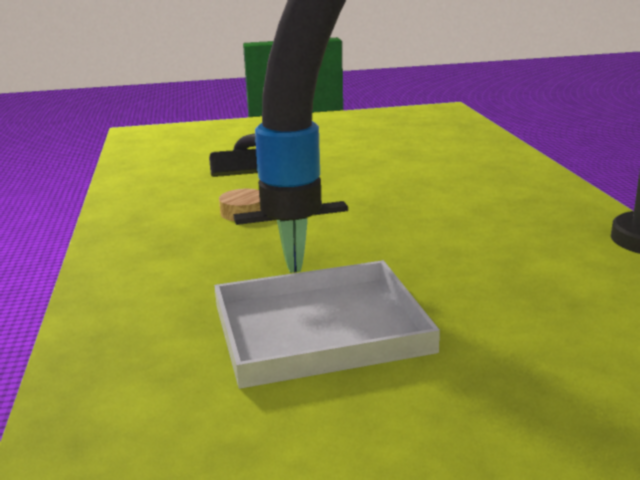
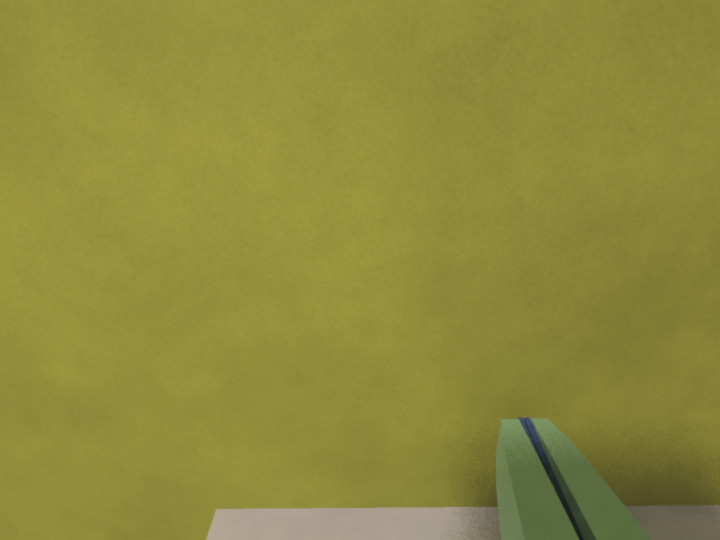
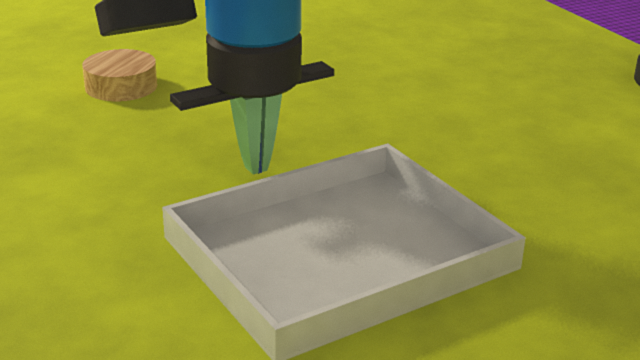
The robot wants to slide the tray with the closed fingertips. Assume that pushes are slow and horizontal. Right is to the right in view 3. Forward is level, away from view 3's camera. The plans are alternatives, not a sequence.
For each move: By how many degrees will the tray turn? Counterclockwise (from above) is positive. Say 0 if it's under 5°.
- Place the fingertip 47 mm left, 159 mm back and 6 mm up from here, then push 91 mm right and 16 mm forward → 15
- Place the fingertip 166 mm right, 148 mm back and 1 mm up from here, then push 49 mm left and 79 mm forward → 24
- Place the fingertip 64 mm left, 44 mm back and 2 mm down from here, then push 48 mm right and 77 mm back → 23
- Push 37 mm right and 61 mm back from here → 0
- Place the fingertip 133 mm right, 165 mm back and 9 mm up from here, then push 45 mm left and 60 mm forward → 6
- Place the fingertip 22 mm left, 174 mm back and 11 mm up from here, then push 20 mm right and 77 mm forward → -17
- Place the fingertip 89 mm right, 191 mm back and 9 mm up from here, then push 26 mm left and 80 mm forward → 0
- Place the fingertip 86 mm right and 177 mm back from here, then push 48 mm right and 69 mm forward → 13
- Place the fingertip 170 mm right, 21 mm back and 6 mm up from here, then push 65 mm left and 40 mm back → 0
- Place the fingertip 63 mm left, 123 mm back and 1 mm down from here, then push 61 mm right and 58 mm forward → -19
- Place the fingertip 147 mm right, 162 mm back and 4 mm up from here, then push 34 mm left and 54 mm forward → 10
